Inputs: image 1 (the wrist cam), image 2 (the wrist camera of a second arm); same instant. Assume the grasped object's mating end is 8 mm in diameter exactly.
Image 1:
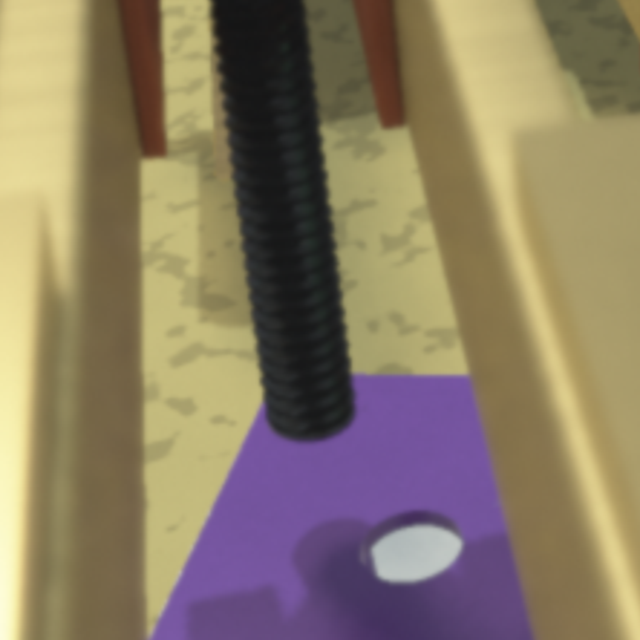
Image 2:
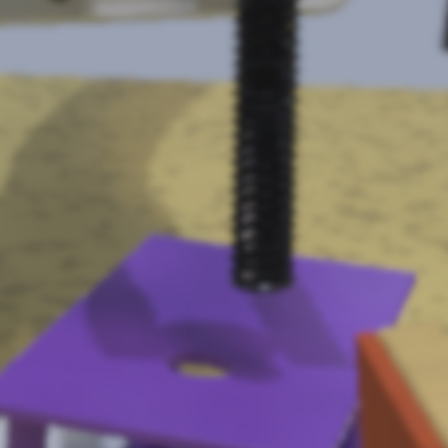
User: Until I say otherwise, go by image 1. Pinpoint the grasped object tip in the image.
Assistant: (311, 417)

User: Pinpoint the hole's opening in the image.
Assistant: (411, 545)

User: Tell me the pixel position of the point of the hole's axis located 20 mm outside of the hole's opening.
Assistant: (364, 344)

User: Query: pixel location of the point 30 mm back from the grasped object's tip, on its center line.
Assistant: (269, 97)

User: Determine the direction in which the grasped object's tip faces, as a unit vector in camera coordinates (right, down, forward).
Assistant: [0.13, 0.95, 0.30]

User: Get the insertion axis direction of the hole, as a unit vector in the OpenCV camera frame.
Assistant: [0.22, 0.93, 0.30]

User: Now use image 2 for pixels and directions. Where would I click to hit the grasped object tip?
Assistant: (261, 284)

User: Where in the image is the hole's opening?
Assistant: (199, 364)

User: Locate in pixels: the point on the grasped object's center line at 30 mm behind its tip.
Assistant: (266, 26)

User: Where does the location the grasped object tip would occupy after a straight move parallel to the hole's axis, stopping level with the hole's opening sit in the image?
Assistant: (251, 377)

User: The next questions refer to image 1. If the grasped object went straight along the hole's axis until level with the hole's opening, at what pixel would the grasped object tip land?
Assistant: (339, 529)

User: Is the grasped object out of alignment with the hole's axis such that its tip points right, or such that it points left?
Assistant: Left

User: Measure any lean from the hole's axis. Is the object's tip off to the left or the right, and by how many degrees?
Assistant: The left, 5.4°

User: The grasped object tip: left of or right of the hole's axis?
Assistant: Left

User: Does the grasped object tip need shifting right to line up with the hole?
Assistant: Yes

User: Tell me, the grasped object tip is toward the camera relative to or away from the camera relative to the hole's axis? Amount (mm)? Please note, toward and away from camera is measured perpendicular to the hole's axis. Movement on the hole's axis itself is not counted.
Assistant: Away, 4.1 mm

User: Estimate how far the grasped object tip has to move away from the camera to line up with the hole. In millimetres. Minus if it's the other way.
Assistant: -4.1
